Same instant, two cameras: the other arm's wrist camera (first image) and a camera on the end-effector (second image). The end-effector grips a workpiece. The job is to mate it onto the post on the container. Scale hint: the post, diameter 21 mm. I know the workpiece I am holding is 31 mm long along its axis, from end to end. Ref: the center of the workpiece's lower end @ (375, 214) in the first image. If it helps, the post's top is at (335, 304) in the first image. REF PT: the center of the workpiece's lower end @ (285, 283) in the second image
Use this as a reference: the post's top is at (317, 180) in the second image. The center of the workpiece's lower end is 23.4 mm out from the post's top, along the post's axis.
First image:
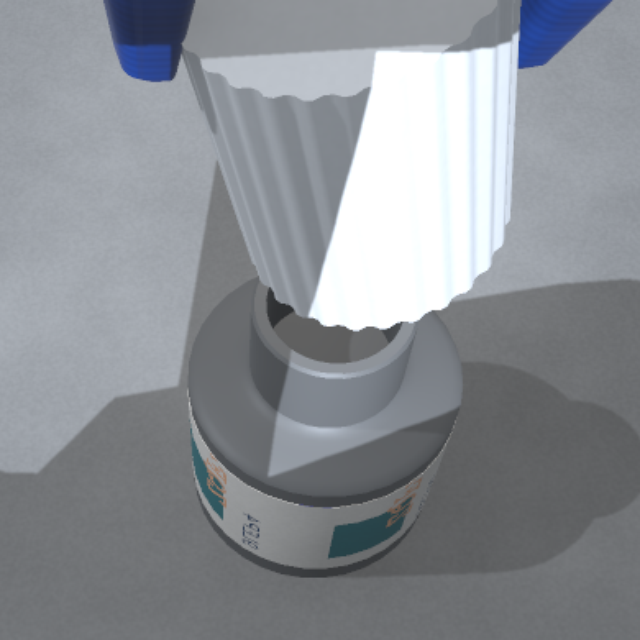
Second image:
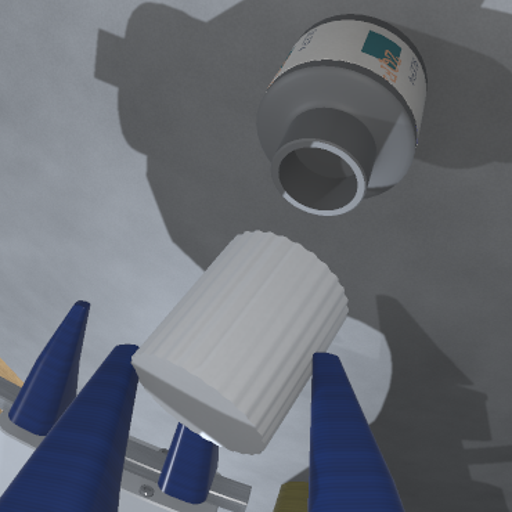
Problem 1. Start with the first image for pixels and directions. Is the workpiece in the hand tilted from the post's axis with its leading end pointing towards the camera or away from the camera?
Away
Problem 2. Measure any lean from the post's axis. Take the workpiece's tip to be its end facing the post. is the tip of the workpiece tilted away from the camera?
yes
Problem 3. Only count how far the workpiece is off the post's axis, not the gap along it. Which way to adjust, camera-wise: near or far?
Far.
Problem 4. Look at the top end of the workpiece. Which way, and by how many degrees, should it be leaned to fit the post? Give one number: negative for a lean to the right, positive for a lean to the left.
-12°
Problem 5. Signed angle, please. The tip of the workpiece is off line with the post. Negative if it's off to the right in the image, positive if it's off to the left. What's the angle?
-12°
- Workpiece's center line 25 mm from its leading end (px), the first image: (346, 14)
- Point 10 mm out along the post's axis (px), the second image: (305, 211)
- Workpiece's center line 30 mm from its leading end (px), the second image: (197, 404)
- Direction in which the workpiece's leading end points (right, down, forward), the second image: [0.44, -0.53, 0.73]
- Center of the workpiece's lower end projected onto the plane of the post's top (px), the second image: (316, 203)
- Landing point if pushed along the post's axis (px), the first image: (350, 349)
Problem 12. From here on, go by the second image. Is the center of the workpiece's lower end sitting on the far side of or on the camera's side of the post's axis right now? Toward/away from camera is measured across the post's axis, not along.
Far side
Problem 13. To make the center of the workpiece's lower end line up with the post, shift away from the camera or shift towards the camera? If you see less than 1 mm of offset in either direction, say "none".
Towards
